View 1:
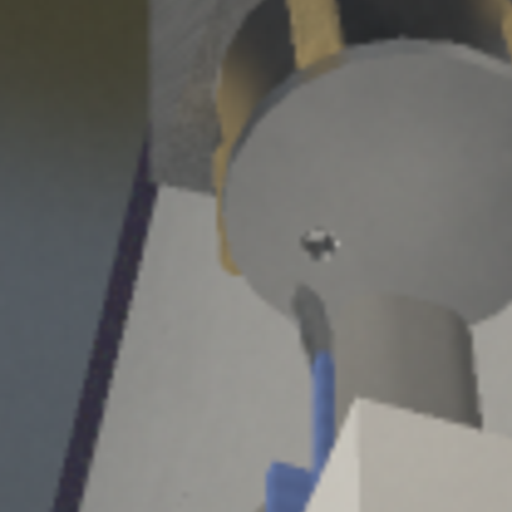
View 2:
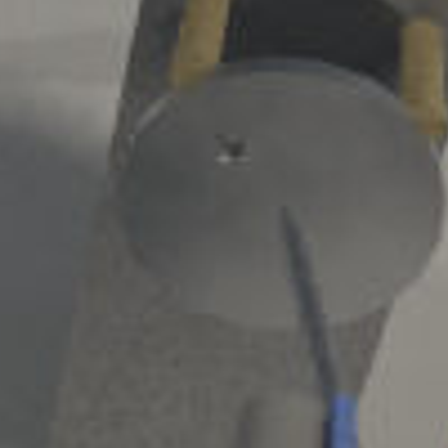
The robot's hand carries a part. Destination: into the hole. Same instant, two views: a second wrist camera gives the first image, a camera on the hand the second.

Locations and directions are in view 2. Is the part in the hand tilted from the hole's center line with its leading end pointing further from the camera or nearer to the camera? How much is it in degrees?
Nearer, 1°
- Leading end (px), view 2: [283, 207]
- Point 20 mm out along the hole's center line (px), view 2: [213, 270]
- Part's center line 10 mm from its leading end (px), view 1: [316, 334]
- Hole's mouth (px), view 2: [231, 148]
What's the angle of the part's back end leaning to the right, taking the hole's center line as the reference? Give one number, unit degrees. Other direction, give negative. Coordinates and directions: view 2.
13
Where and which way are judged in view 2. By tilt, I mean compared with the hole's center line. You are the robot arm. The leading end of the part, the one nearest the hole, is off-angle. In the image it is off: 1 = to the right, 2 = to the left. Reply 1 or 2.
2
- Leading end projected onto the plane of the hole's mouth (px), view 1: [289, 192]
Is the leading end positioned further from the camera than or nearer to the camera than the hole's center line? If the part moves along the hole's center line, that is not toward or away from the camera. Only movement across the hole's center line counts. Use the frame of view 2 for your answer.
Nearer
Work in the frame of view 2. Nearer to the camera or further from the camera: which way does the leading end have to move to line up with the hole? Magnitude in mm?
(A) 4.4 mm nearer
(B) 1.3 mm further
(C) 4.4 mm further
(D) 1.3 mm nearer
C
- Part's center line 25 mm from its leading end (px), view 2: [330, 395]
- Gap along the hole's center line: 14.3 mm
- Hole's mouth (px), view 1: [318, 245]
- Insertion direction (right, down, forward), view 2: [0.02, -0.50, 0.87]
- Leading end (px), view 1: [300, 283]
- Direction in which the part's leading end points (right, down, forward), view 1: [-0.15, -0.23, 0.96]
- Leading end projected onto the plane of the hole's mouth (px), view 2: [291, 122]
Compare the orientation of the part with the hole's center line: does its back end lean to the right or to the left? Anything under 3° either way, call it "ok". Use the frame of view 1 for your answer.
Right
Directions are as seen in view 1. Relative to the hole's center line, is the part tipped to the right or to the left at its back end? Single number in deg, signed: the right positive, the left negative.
5
